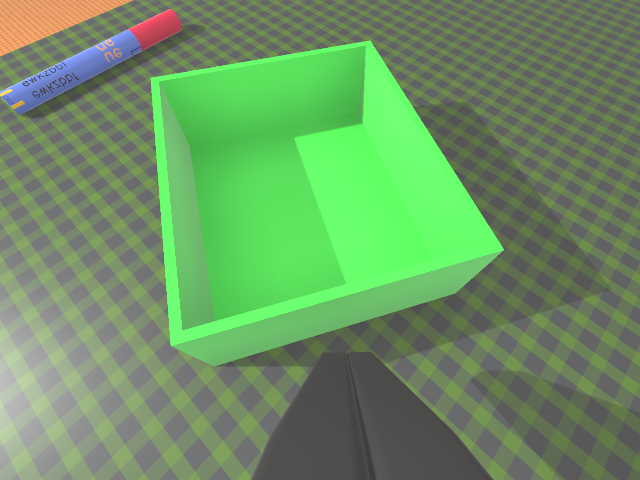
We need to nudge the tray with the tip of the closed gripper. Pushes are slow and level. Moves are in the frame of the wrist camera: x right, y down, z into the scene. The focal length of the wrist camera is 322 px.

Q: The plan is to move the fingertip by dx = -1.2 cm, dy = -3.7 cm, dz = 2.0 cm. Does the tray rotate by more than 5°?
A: No.

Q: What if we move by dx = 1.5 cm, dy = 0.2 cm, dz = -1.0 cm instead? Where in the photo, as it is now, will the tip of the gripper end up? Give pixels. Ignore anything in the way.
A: [398, 375]

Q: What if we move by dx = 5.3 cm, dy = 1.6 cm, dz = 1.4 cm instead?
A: [484, 386]

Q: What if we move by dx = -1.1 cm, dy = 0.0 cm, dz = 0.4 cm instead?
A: [315, 353]

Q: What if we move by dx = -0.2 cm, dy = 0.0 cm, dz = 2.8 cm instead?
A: [336, 333]

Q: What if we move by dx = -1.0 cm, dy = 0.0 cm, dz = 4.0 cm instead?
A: [318, 326]

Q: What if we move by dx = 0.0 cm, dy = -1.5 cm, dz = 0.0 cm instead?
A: [346, 314]

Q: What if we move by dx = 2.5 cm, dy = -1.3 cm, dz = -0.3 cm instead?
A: [424, 322]
